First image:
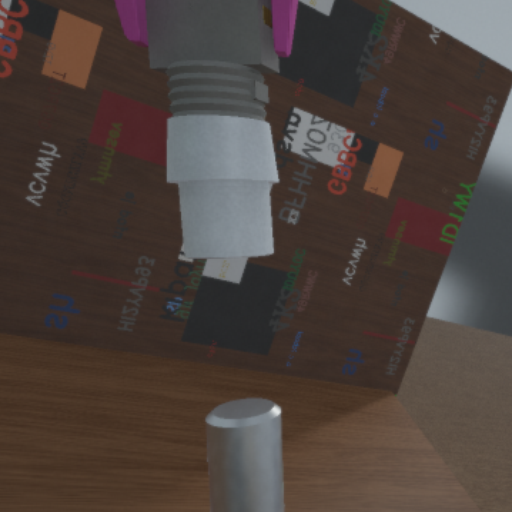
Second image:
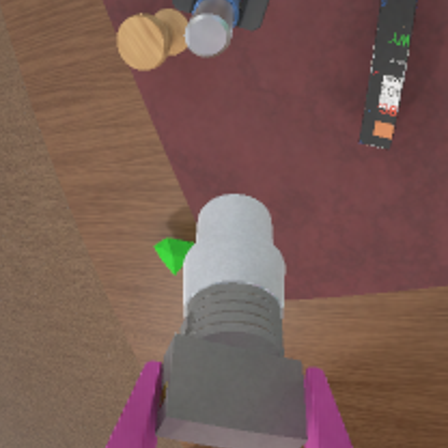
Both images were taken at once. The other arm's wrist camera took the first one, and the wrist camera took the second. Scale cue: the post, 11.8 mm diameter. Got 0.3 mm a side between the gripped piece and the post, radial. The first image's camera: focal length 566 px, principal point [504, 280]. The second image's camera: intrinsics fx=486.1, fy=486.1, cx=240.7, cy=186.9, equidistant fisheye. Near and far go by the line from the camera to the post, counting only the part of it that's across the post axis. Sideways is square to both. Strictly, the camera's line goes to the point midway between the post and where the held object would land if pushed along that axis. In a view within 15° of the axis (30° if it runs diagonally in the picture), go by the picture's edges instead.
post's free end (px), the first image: [244, 408]
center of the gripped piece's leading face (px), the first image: [230, 255]
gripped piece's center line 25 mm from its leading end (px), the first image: [222, 145]
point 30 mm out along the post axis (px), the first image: [236, 233]
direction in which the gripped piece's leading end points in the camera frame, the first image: [0.02, 0.99, 0.12]
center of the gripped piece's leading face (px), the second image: [234, 223]
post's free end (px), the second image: [207, 36]
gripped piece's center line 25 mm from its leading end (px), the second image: [233, 297]
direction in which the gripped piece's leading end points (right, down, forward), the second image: [0.00, -0.58, 0.82]
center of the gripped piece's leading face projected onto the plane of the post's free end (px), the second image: [238, 177]
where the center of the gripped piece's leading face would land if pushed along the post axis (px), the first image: [234, 348]
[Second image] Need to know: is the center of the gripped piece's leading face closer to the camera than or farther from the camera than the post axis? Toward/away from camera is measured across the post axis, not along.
farther
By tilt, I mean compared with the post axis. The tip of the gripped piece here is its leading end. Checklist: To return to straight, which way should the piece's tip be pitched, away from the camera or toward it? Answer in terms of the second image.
The tip should be pitched 2° away from the camera.
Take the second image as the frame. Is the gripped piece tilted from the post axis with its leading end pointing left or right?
left
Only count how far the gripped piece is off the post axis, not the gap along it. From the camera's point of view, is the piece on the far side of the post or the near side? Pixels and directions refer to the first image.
The far side
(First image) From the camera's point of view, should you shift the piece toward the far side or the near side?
The near side
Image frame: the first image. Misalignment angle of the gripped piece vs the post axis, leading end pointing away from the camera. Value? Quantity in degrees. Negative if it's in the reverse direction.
-2
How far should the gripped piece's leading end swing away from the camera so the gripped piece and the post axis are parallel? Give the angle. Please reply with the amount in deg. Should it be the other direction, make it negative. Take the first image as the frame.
2
